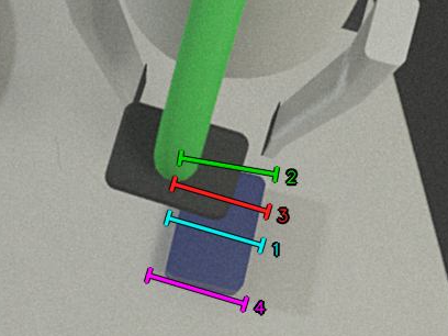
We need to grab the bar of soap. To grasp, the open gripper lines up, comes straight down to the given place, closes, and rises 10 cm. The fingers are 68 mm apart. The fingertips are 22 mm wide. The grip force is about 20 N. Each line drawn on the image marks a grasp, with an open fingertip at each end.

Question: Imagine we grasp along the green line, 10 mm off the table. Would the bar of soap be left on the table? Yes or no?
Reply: Yes
